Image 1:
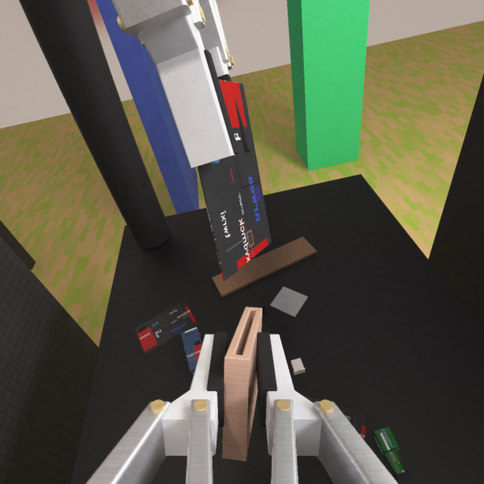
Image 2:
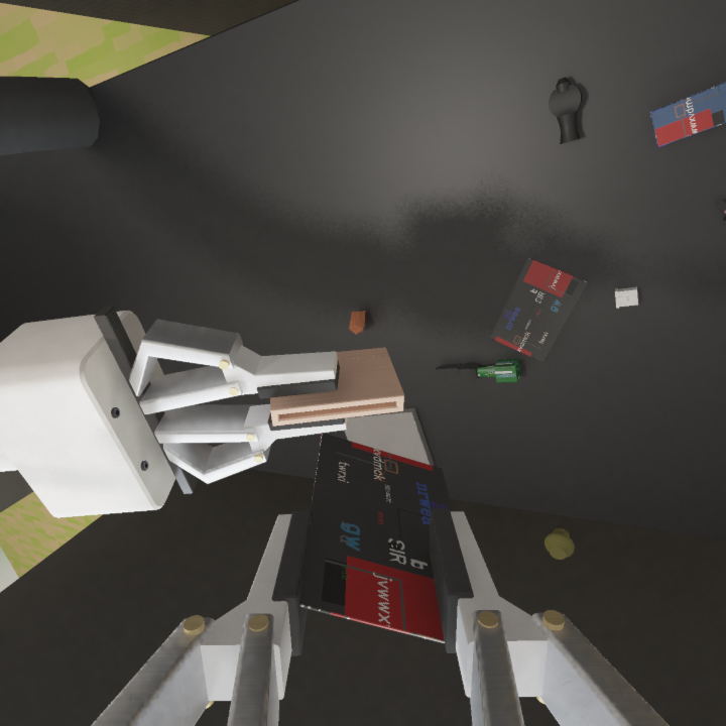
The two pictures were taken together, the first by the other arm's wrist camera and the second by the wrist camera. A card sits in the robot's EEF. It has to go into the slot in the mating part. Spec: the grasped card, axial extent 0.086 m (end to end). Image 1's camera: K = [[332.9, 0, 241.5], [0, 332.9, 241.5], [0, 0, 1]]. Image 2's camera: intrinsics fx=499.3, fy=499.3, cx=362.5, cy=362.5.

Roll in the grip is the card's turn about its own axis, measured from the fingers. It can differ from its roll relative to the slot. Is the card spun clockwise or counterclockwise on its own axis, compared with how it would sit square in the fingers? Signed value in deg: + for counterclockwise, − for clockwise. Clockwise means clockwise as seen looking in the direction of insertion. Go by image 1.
-21
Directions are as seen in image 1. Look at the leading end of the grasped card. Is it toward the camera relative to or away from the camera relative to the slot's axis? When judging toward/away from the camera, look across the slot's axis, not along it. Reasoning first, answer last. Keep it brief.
Image 1: tip at (250, 259), slot at (247, 327)
Image 2: tip at (382, 451), slot at (339, 411)
Let g be the gap along the axis, d the offset away from image 1's camera, and s the offset to the right in image 1
s ≈ 0.7 mm
In image 1 it looks 34.0 mm out along the axis: 0.93 g + 0.37 d = 34.0
In image 2 it looks 14.6 mm across the axis (right is positive): 1.0 d - 0.02 s = 14.6
Solving: g = 30.7 mm, d = 14.6 mm
Answer: Away
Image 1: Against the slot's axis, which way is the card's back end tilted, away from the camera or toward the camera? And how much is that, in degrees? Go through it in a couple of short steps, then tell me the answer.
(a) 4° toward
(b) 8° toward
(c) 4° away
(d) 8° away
If it were straight, the card would be seen about 80° from end-on
It's seen about 72° from end-on
Its back end leans 80 - 72 = 8° toward the camera, so its tip points away from the camera
Answer: b
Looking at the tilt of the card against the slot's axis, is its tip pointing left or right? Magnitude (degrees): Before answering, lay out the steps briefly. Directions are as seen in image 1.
Tip at (250, 259)
50 mm back along its center line: (230, 160)
If it were straight, that would be at (253, 159)
The difference has a component of 22.4 px left
At about 2.07 px/mm, that's 22.4 / 2.07 = 10.8 mm
Its back end leans asin(10.8 / 50) = 12° that way, so its tip points right
Answer: Right, 12°
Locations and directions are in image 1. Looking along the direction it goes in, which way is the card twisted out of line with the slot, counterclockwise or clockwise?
It's twisted 21° clockwise out of line.
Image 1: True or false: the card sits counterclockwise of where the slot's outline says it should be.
False.
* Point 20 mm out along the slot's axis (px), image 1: (248, 287)
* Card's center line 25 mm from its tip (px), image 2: (385, 487)
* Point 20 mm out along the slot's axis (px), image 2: (345, 439)
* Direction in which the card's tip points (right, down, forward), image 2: [0.00, -0.39, 0.92]
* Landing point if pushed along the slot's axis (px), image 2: (369, 406)
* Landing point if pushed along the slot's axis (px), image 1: (248, 317)
